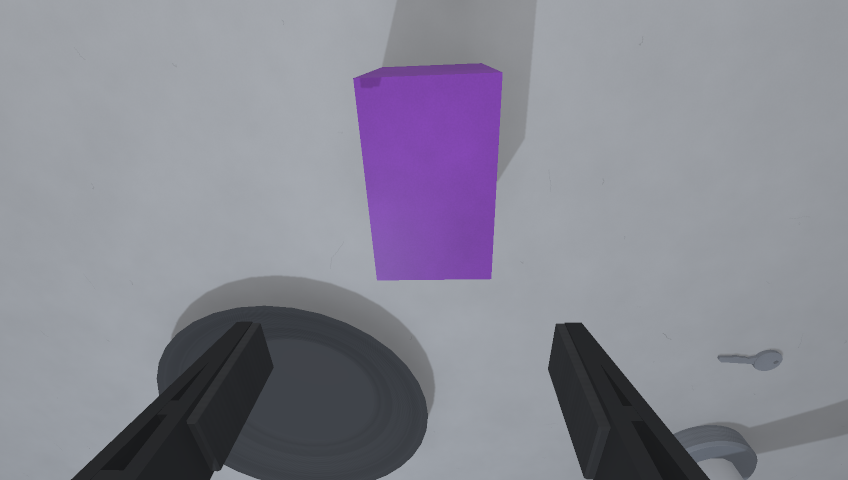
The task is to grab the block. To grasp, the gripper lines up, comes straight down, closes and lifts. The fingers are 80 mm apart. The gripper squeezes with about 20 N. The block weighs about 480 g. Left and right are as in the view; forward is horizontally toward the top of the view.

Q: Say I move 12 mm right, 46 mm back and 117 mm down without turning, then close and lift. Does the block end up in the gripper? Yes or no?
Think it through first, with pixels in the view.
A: Open fingertips: (378, 265) and (507, 264)
Their height above the table: 57 mm
Way in: clear.
The fingers overlap it by 29 mm from their tips.
They meet a corner or a slope.
That's too steep for friction to hold.
Answer: No
